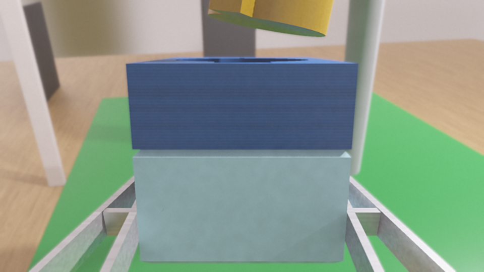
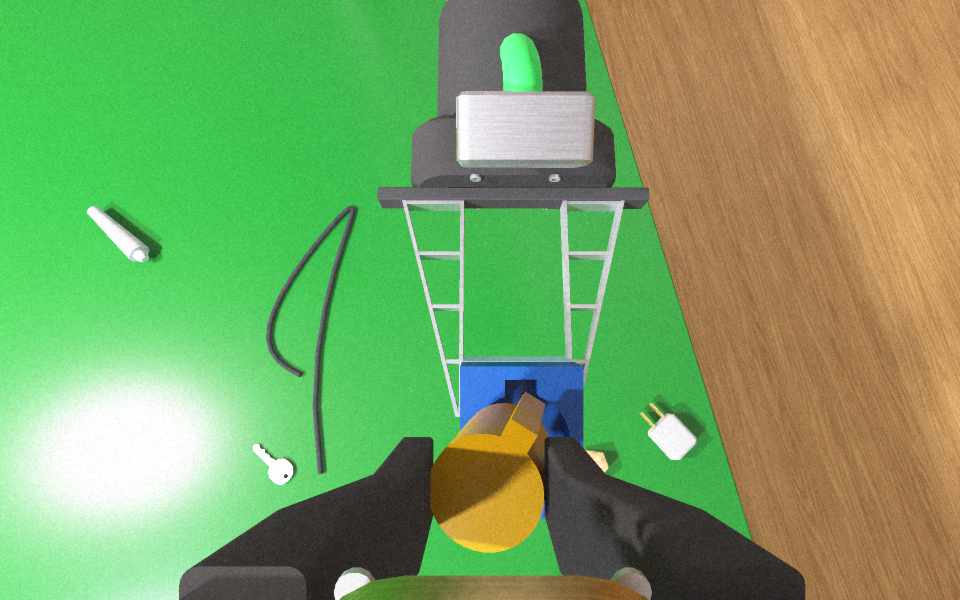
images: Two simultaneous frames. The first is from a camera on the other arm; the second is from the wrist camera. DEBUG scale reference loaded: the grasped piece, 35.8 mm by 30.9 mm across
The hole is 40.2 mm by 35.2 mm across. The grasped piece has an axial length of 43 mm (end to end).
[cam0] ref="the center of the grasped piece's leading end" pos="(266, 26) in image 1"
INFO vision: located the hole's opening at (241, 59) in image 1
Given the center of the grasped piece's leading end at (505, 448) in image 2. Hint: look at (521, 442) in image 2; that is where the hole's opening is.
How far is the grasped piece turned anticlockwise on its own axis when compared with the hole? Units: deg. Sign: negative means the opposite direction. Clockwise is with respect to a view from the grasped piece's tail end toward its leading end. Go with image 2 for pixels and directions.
-31

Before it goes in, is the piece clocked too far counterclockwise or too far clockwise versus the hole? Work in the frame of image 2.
clockwise

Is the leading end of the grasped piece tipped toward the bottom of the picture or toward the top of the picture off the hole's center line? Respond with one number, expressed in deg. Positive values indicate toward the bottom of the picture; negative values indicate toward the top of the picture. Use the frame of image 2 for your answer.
-1

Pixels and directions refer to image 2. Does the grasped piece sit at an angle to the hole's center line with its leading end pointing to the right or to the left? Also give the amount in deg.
10° right

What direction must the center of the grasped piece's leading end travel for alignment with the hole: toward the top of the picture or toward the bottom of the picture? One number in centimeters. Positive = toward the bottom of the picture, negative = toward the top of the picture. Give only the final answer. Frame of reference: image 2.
0.0

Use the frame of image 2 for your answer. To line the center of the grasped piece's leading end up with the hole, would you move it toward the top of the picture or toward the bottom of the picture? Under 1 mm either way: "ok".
ok

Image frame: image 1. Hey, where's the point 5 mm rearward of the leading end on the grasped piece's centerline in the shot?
(270, 6)

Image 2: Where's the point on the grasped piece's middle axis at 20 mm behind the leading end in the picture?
(497, 466)

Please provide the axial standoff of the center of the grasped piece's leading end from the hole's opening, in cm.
0.9

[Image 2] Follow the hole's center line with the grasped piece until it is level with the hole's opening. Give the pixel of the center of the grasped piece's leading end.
(504, 441)

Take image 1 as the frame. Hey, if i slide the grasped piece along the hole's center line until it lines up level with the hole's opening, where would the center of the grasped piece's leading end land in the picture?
(266, 59)
